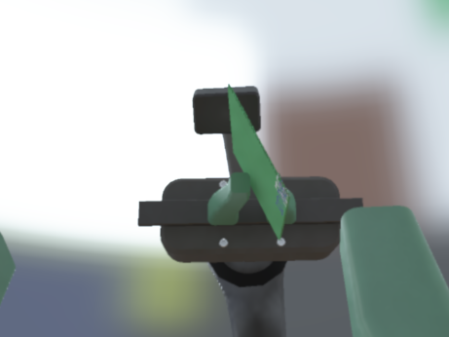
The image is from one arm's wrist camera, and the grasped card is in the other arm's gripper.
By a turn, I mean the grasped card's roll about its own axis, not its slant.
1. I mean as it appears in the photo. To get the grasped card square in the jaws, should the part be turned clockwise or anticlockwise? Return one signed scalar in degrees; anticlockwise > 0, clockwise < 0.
-26
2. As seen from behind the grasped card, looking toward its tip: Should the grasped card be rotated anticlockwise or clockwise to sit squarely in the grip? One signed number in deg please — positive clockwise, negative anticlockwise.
-26
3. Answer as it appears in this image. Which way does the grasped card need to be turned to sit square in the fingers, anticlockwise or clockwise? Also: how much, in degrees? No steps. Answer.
clockwise, 26°
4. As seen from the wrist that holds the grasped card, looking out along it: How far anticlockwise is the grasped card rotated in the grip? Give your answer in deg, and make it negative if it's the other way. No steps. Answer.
-26
